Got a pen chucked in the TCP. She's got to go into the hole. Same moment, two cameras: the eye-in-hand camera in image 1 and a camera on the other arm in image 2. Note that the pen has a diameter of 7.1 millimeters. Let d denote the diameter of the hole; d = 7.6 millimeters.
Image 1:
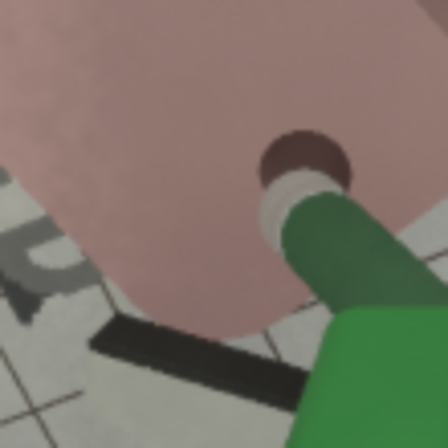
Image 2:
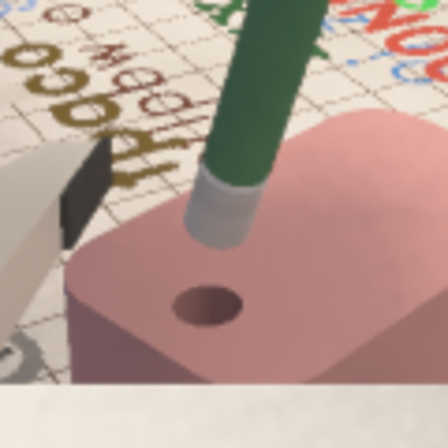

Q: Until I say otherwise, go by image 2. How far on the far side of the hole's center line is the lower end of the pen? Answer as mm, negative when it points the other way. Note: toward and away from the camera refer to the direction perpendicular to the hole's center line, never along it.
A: -0.5
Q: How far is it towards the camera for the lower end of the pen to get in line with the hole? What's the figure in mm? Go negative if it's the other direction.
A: -0.5
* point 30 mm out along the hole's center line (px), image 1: (270, 331)
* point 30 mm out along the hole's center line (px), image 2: (202, 55)
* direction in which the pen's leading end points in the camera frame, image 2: [-0.28, 0.72, 0.63]
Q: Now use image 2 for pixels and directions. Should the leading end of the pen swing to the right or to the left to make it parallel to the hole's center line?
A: right
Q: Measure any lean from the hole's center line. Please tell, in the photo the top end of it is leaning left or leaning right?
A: right
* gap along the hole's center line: 10.0 mm
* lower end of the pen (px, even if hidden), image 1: (300, 211)
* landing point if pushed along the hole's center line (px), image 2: (216, 307)
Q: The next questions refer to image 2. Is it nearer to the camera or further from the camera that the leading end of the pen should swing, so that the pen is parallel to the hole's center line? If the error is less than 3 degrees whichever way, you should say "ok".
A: nearer
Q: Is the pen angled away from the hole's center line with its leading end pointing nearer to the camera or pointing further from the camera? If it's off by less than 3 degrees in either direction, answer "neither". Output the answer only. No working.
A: further
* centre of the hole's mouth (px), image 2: (207, 305)
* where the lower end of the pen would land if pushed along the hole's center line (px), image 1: (311, 163)
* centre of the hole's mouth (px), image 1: (305, 173)
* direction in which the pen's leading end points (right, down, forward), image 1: [-0.27, -0.24, 0.93]
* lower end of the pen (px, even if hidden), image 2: (215, 229)
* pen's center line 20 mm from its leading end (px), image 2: (259, 92)
